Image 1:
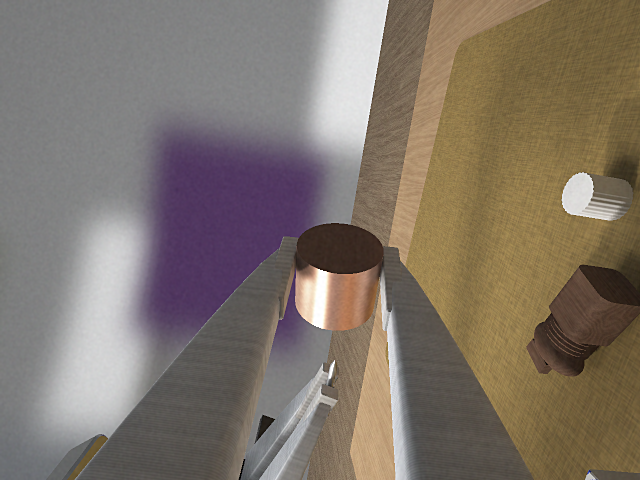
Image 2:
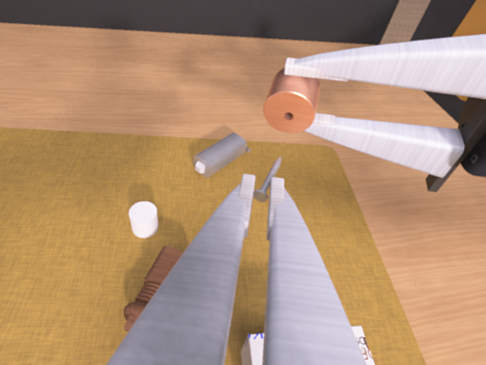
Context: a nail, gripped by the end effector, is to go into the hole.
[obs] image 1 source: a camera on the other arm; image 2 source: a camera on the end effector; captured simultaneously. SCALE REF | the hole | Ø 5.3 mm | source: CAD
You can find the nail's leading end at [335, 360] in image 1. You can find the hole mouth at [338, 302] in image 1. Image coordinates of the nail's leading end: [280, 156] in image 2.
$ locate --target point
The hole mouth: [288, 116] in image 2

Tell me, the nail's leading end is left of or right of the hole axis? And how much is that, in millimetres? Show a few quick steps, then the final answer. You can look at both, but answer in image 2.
Tip at [280, 156], hole at [288, 116]
Gap along the axis ≈ 28.4 mm
Pushed straight in, it lands at [290, 118]
Its miss has a component of 2.7 px right
Scale that way ≈ 1.92 px/mm
Offset = 2.7 / 1.92 = 1.4 mm
Final answer: Right, 1.4 mm
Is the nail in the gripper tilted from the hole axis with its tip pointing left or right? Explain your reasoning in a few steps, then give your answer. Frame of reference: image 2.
Tip at [280, 156]
20 mm back along its center line: [265, 186]
If it were straight, that would be at [271, 189]
The difference has a component of 7.3 px left
At about 2.32 px/mm, that's 7.3 / 2.32 = 3.1 mm
Its tail end leans asin(3.1 / 20) = 9° that way, so its tip points right
Final answer: Right
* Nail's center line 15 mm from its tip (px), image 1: [330, 379]
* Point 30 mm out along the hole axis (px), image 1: [332, 360]
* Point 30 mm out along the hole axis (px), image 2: [277, 157]
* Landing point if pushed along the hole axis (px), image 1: [341, 305]
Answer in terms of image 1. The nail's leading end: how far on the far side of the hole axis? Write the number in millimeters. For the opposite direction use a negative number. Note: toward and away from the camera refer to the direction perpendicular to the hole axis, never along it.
-1.3
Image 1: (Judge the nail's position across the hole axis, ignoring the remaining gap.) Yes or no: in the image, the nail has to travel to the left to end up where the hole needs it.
Yes
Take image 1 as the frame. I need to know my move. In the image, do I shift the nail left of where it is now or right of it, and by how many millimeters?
Left of it, 1.1 mm
